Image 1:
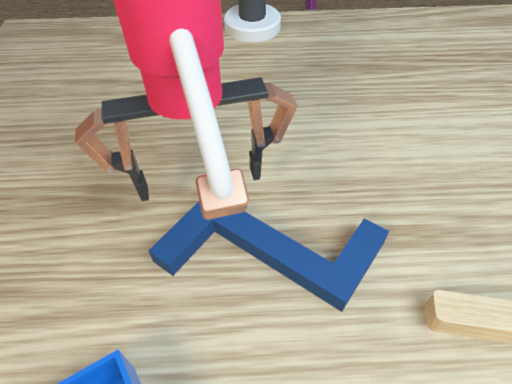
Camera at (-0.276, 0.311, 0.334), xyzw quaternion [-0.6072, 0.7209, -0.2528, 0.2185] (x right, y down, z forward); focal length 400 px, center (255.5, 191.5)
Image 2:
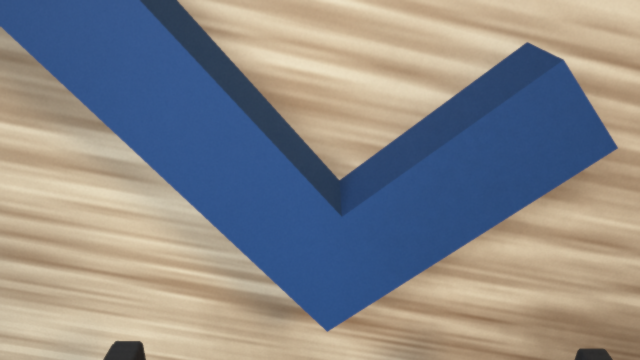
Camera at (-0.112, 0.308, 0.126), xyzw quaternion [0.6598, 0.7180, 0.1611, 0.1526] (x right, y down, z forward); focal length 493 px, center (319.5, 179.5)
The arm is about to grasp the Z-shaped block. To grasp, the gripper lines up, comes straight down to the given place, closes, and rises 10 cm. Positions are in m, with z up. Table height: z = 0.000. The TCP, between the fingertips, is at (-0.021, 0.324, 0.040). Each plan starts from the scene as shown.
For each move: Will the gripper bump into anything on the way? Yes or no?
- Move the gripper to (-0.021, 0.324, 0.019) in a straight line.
No
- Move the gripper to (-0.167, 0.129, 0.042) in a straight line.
No
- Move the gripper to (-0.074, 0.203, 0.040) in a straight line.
No
